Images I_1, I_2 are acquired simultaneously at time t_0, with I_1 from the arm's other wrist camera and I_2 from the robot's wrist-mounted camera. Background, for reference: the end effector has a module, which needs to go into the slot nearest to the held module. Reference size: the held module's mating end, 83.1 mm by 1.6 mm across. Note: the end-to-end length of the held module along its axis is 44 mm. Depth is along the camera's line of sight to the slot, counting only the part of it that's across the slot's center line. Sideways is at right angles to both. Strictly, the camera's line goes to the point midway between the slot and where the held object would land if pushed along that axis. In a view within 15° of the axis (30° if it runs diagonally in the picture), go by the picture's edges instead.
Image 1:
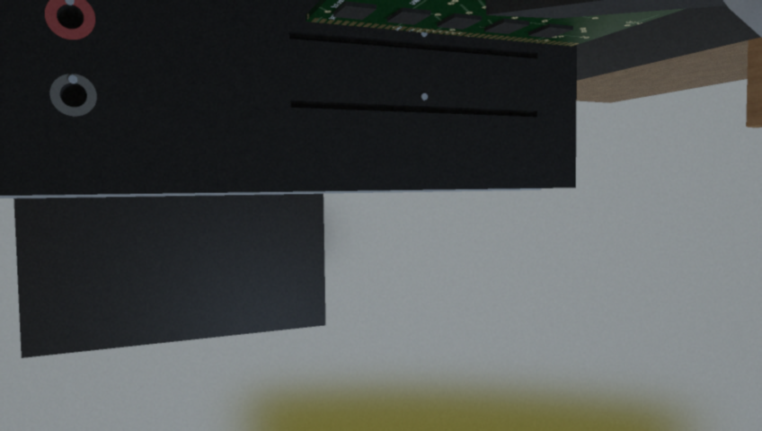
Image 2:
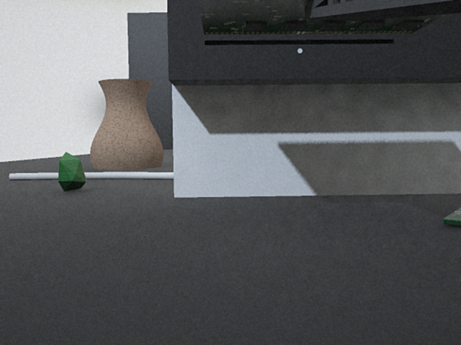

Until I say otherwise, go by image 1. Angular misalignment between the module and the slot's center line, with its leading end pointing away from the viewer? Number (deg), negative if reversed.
0

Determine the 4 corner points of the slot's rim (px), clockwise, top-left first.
(294, 31), (533, 52), (533, 58), (294, 39)

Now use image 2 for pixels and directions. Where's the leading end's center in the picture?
(308, 32)

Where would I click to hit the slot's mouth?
(299, 42)

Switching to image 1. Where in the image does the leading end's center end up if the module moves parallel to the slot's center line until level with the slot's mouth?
(423, 46)

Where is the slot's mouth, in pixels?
(423, 46)

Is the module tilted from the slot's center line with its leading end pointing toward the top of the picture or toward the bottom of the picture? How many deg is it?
0°

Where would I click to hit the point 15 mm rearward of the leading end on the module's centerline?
(478, 18)

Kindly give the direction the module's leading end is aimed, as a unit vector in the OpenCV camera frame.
[-0.37, -0.05, 0.93]

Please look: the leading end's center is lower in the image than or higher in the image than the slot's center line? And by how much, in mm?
higher, 0.1 mm

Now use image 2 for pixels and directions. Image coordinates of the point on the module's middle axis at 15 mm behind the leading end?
(316, 21)

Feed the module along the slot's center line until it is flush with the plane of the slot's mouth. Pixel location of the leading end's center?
(300, 42)

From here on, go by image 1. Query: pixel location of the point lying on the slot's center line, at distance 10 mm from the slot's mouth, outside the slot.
(438, 38)

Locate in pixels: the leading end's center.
(450, 32)
